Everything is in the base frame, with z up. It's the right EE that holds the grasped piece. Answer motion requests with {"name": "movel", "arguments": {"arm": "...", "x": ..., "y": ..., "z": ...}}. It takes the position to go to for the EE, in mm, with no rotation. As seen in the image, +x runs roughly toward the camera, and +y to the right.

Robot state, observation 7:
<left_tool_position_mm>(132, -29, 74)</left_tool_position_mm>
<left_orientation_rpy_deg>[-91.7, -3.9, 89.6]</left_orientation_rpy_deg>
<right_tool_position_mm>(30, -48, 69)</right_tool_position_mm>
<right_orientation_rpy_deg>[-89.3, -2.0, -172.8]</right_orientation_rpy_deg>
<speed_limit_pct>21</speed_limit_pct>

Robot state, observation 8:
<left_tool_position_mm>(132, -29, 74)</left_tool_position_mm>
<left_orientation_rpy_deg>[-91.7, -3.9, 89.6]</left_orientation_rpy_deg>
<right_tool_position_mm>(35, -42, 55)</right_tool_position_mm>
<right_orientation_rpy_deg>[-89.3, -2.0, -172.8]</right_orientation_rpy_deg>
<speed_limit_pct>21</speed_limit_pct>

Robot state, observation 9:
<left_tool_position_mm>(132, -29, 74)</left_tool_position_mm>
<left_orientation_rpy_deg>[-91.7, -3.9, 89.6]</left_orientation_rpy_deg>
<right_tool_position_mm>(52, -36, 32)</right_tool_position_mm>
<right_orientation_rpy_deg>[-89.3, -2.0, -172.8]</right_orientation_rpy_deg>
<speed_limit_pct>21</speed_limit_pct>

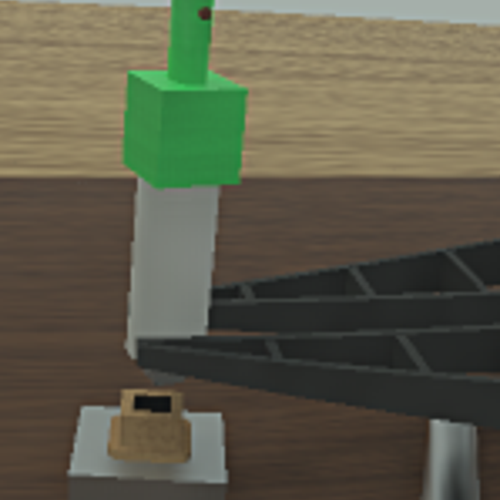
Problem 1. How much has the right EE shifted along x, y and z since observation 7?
(22, 12, -37)

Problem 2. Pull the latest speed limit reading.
21%

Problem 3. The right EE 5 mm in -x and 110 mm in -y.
{"name": "movel", "arguments": {"arm": "right", "x": 47, "y": -146, "z": 32}}
